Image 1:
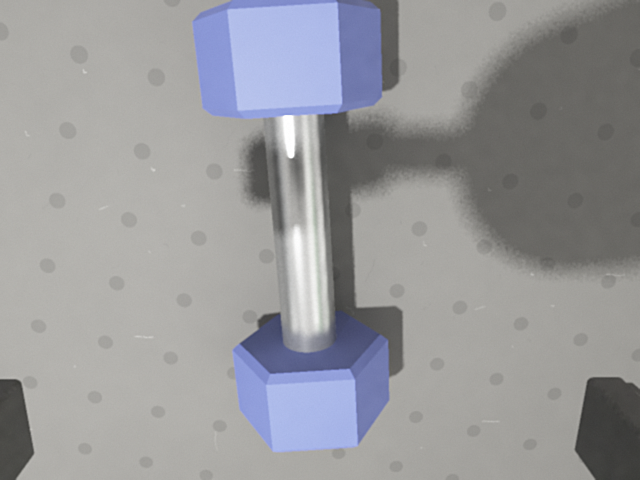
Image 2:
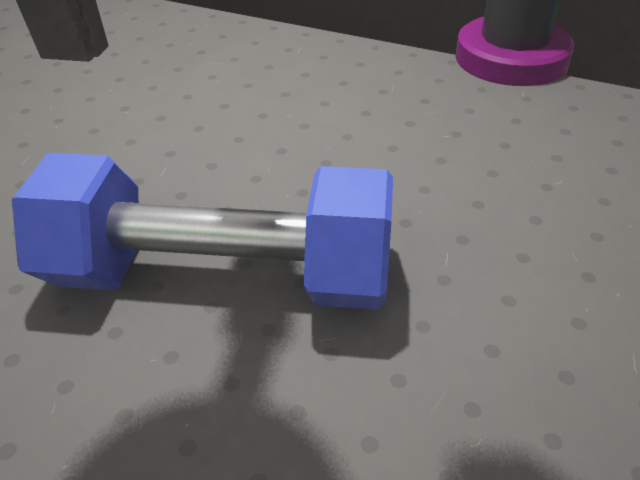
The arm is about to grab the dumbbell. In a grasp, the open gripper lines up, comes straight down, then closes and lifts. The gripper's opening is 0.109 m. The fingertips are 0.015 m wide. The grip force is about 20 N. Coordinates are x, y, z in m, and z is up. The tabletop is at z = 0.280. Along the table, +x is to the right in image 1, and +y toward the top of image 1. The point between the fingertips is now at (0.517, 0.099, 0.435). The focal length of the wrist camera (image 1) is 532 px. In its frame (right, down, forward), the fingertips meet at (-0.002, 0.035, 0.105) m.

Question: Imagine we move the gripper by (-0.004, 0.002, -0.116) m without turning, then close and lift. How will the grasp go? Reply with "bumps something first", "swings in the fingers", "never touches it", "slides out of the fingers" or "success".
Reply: slides out of the fingers

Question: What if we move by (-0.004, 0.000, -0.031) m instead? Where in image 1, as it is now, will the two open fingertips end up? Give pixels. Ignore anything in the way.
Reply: (74, 341) and (503, 340)
